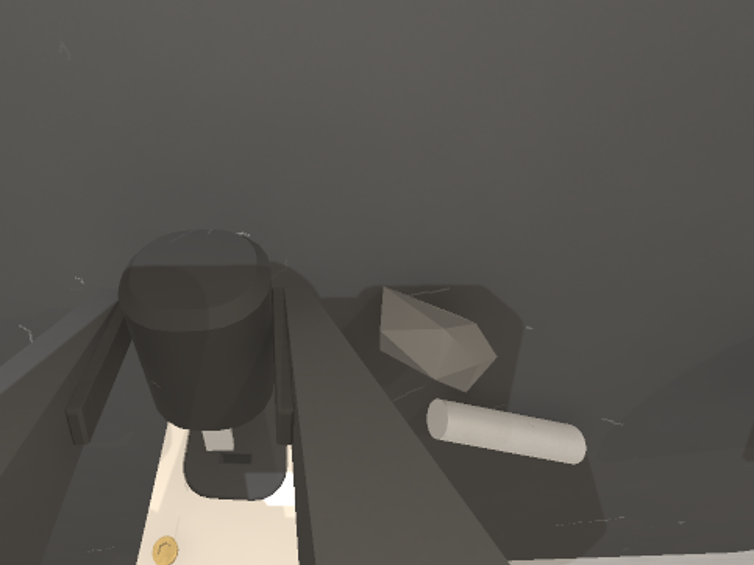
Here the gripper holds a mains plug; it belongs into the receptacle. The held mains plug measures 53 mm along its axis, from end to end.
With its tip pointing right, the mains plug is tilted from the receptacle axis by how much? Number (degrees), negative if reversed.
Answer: 0

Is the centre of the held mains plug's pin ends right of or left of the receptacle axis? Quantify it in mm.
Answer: 3.5 mm left

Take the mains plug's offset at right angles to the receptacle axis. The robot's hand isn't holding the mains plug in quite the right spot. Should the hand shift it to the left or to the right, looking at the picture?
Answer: It should shift it to the right.

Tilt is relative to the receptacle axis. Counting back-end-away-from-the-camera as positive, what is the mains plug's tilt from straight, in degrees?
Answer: 2 degrees

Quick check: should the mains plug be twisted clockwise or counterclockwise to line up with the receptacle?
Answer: clockwise

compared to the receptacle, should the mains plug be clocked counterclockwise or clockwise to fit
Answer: clockwise

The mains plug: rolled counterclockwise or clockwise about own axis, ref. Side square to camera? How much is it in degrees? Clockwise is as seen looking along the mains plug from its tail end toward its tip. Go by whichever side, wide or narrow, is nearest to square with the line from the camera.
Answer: 14° clockwise

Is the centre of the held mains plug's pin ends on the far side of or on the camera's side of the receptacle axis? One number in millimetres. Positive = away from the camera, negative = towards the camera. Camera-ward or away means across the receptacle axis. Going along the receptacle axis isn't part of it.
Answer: 2.2

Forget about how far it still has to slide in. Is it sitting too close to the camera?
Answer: No

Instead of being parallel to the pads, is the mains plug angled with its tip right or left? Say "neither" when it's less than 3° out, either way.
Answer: neither
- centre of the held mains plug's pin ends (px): (222, 422)
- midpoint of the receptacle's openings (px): (238, 430)
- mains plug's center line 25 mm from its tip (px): (211, 361)
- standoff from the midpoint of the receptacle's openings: 1.5 mm
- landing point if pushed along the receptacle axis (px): (222, 425)
